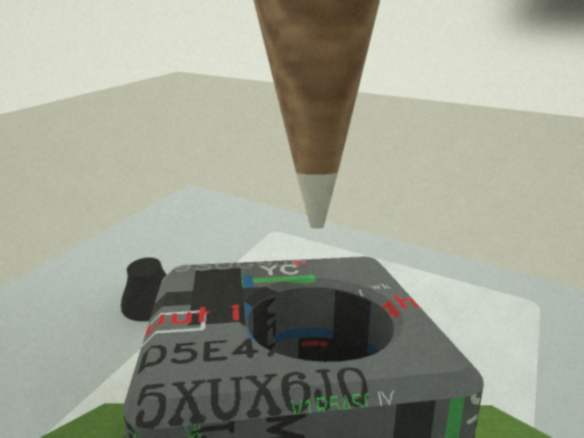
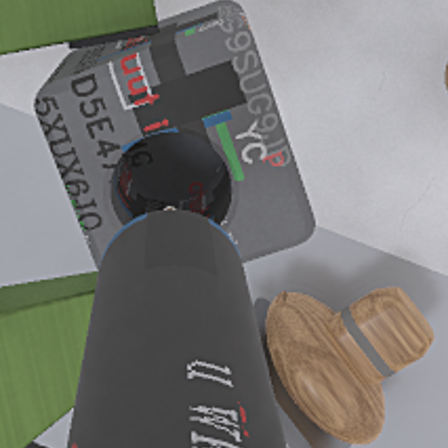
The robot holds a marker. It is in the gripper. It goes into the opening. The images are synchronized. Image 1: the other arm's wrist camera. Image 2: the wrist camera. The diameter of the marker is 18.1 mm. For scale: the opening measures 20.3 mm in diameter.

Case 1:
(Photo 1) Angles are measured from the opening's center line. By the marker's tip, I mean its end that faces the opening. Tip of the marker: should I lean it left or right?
Left.

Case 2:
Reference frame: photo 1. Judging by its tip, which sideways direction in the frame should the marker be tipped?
Left

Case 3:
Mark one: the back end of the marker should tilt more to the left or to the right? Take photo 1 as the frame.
right

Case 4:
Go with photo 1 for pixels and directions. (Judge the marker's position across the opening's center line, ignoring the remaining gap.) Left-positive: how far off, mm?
0.8 mm

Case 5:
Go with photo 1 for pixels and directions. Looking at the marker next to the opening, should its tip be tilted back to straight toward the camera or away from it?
Its tip should be tilted back away from the camera.

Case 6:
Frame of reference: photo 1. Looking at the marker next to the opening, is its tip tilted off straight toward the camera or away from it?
Its tip is tilted off toward the camera.

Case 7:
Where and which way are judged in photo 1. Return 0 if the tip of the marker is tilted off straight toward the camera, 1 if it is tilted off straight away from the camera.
0
